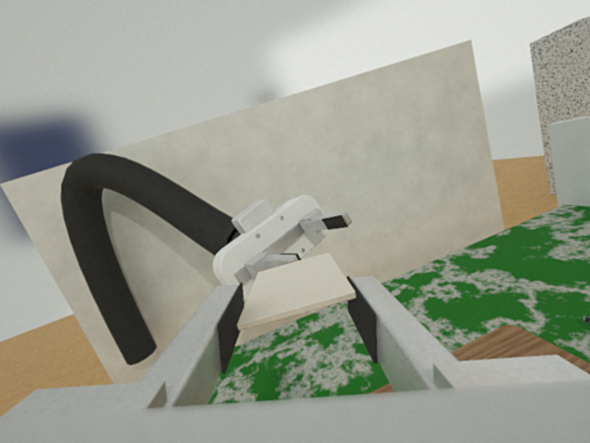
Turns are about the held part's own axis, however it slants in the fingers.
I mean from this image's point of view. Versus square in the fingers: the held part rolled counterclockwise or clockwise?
counterclockwise
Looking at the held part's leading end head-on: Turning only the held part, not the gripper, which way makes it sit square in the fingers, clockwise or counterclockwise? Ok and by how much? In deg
counterclockwise, 13°
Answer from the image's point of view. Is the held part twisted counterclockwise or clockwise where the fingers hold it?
counterclockwise
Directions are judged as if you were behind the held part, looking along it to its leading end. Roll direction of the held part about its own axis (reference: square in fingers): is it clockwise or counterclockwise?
counterclockwise
